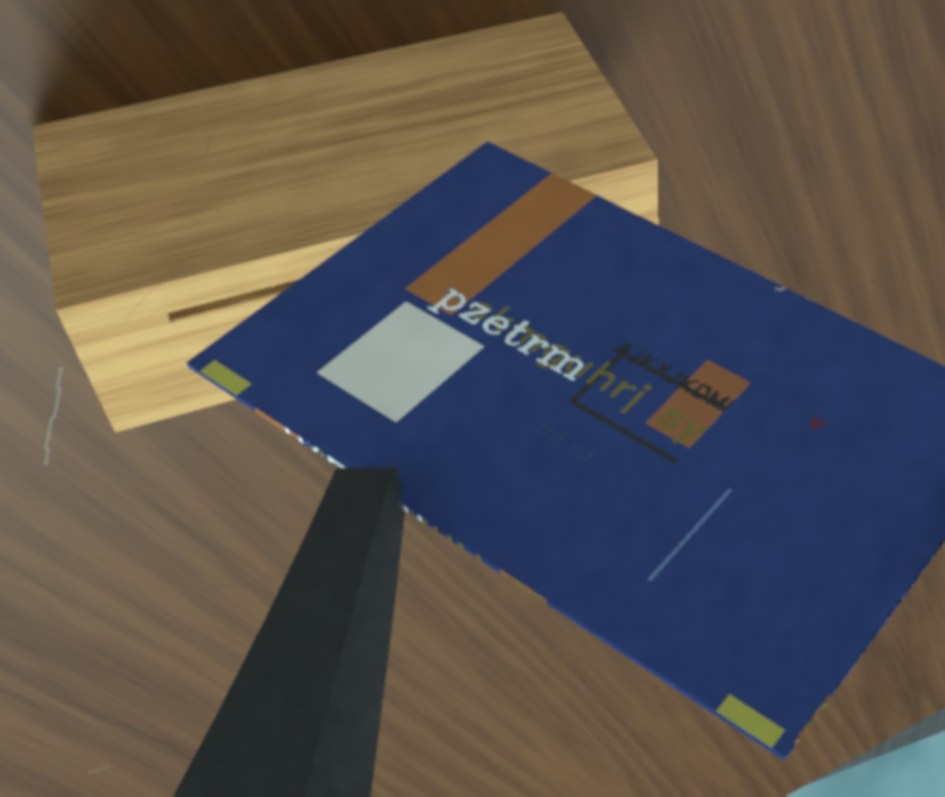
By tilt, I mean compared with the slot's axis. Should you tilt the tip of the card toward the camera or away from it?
away

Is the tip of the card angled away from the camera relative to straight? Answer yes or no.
no

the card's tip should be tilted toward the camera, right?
no

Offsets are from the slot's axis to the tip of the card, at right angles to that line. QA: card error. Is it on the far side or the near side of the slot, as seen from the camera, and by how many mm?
Near side, 18 mm

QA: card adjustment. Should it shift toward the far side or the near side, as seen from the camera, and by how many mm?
Far side, 18 mm

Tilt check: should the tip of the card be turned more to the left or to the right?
right

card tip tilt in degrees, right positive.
-31

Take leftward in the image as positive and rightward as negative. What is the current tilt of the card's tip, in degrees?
31°
